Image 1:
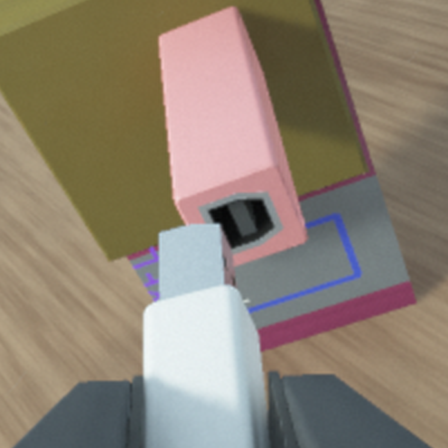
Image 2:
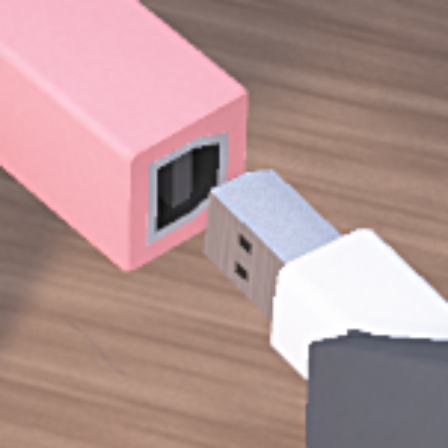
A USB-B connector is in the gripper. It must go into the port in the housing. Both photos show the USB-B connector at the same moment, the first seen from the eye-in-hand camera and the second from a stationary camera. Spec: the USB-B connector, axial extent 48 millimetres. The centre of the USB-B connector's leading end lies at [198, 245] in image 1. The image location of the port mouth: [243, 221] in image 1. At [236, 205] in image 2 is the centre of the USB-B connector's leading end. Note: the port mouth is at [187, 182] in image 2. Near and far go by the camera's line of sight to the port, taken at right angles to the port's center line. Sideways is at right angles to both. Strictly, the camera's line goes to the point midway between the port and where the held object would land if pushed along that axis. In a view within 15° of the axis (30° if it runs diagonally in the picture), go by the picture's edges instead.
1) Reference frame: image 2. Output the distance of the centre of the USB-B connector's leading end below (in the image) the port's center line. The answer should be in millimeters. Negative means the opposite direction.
-1.3

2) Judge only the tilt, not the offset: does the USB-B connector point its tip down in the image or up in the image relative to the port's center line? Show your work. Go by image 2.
Tip at [236, 205]
10 mm back along its center line: [304, 271]
If it were straight, that would be at [309, 265]
The difference has a component of 7.4 px down in the image
At about 11.11 px/mm, that's 7.4 / 11.11 = 0.7 mm
Its back end leans asin(0.7 / 10) = 4° that way, so its tip points up in the image
=> Up

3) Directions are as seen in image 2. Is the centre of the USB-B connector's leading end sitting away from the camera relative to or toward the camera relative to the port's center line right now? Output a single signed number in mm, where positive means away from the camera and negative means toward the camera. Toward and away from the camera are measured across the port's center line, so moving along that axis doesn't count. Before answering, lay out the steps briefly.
Image 2: tip at [236, 205], port at [187, 182]
Image 1: tip at [198, 245], port at [243, 221]
Let g be the gap along the axis, d the offset away from image 2's camera, and s the offset downward in image 2
s ≈ -1.3 mm
In image 2 it looks 4.7 mm out along the axis: 0.84 g + 0.54 d = 4.7
In image 1 it looks -6.0 mm across the axis (right is positive): 0.72 d - 0.7 s = -6.0
Solving: g = 11.8 mm, d = -9.6 mm
=> -9.6
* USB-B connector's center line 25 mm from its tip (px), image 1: [207, 418]
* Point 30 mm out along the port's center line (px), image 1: [275, 393]
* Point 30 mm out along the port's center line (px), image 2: [403, 363]
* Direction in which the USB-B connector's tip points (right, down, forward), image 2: [-0.55, -0.54, 0.64]
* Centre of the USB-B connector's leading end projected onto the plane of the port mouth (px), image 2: [153, 135]
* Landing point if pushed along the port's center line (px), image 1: [191, 187]

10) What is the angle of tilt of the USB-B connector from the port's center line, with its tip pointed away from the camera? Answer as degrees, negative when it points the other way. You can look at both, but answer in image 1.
-3

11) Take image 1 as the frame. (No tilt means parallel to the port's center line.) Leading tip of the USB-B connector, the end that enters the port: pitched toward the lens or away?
Toward the lens

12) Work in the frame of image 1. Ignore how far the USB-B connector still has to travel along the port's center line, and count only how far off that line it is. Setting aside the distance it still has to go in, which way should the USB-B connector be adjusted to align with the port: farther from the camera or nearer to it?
Farther

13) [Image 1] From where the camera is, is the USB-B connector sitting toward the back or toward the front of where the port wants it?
front
